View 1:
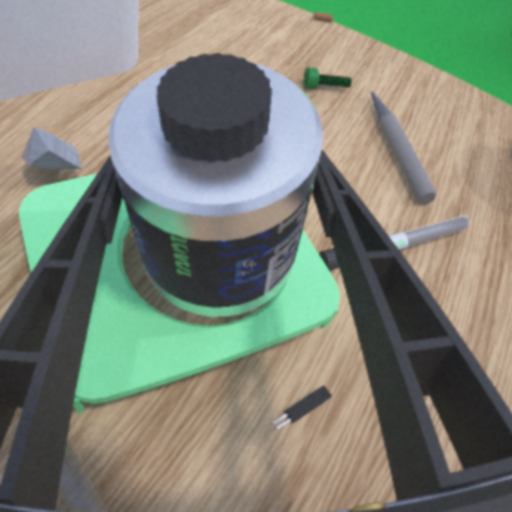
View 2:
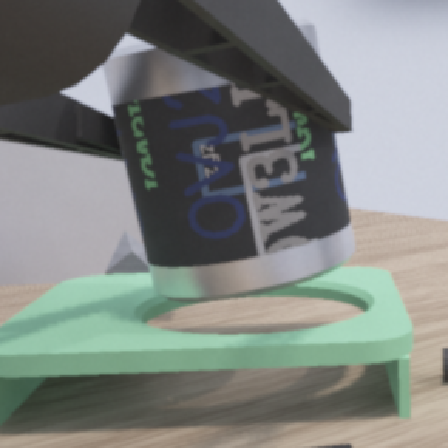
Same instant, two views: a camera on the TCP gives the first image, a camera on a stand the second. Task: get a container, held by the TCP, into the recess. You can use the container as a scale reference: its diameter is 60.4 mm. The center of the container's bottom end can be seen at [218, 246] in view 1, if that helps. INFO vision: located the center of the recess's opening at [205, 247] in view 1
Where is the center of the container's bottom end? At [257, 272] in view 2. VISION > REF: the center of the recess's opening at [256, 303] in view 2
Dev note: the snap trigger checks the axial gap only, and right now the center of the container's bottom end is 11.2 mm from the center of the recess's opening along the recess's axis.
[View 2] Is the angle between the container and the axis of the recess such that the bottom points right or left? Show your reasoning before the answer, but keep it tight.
Bottom at [257, 272]
50 mm back along its center line: [222, 105]
If it were straight, that would be at [250, 102]
The difference has a component of 27.3 px left
At about 3.51 px/mm, that's 27.3 / 3.51 = 7.8 mm
Its rear end leans asin(7.8 / 50) = 9° that way, so its bottom points right
Answer: Right

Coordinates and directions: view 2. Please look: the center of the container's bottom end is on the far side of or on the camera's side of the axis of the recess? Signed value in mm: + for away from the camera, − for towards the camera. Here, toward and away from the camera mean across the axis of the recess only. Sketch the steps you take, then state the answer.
View 2: bottom at [257, 272], recess at [256, 303]
View 1: bottom at [218, 246], recess at [205, 247]
Let g be the gap along the axis, d the offset away from view 2's camera, and s the offset to the right in view 2
s ≈ 0.6 mm
In view 2 it looks 9.1 mm out along the axis: 0.97 g + 0.23 d = 9.1
In view 1 it looks 5.1 mm across the axis (right is positive): -0.57 d + 0.82 s = 5.1
Solving: g = 11.3 mm, d = -8.1 mm
Answer: -8.1

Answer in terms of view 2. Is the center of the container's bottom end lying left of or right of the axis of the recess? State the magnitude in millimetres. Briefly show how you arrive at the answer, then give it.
Bottom at [257, 272], recess at [256, 303]
Gap along the axis ≈ 11.2 mm
Pushed straight in, it lands at [258, 309]
Its miss has a component of 2.1 px right
Scale that way ≈ 3.31 px/mm
Offset = 2.1 / 3.31 = 0.6 mm
Answer: Right, 0.6 mm

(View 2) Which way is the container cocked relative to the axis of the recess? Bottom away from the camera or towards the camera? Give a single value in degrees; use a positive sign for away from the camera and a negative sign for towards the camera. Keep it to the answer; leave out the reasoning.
+1
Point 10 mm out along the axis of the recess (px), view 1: [207, 233]
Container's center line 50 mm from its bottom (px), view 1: [216, 164]
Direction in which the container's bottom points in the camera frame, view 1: [0.02, 0.62, 0.78]
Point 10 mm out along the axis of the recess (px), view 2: [255, 271]
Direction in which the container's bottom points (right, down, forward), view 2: [0.17, 0.96, 0.20]
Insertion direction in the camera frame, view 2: [0.02, 0.99, 0.16]
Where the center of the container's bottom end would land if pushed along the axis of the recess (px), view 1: [215, 262]

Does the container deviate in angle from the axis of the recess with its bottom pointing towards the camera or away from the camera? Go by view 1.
Away

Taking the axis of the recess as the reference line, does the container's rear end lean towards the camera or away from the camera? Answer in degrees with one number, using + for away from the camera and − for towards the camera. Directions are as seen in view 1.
-6
